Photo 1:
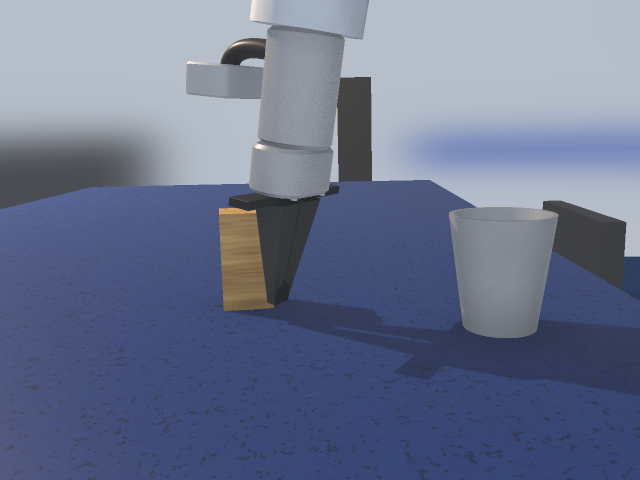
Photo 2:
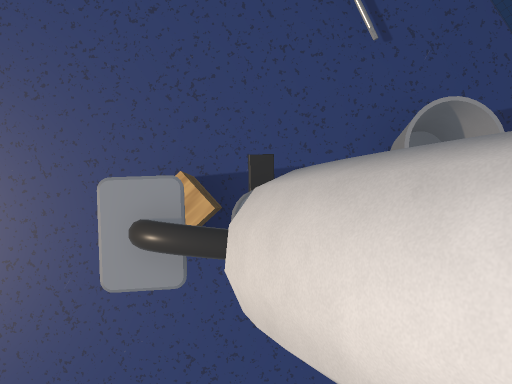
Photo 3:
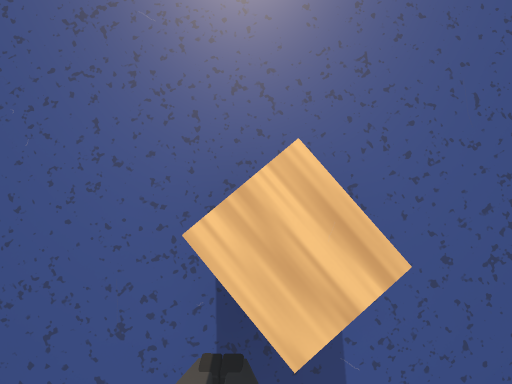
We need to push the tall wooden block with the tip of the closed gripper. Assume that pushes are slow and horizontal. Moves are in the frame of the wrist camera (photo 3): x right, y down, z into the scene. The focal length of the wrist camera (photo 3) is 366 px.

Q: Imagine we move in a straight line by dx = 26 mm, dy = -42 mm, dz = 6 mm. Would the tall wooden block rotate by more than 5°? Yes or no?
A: Yes

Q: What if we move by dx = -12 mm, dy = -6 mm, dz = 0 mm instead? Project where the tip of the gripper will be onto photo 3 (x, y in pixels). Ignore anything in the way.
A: (191, 347)
